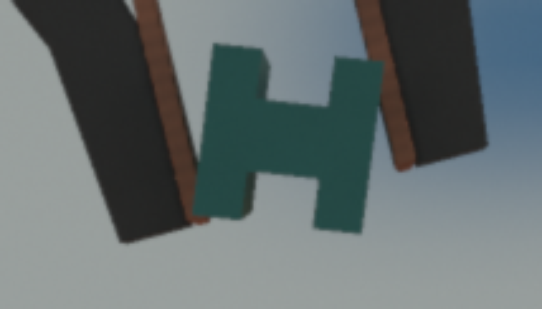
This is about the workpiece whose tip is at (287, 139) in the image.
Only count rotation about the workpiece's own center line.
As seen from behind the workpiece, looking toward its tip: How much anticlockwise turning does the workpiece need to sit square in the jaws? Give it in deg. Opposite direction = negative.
-21
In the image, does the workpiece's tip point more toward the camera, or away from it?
Toward
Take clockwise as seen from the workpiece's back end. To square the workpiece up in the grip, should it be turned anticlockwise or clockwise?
Clockwise
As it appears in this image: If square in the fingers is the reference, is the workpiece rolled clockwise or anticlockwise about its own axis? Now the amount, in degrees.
Clockwise, 21 degrees
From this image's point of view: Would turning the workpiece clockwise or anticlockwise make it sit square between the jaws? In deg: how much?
Anticlockwise, 21 degrees
